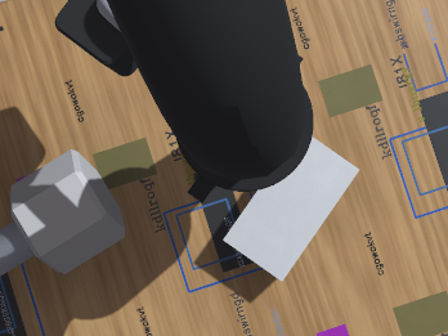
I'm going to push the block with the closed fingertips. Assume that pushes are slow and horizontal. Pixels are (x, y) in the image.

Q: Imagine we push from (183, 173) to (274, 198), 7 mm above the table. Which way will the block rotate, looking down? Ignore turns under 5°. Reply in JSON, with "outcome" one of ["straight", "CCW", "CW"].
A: {"outcome": "straight"}
